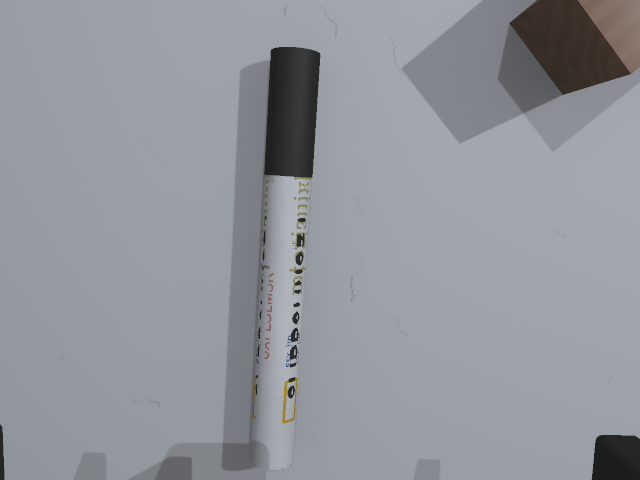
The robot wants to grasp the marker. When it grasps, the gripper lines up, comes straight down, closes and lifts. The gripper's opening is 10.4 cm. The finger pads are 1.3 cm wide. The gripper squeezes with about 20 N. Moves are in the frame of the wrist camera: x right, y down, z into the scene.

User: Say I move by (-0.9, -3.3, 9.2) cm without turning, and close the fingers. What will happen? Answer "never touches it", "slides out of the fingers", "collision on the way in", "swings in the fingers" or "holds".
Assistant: holds

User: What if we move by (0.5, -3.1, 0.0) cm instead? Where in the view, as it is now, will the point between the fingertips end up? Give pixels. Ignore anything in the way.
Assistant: (327, 297)

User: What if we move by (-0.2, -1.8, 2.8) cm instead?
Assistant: (295, 340)
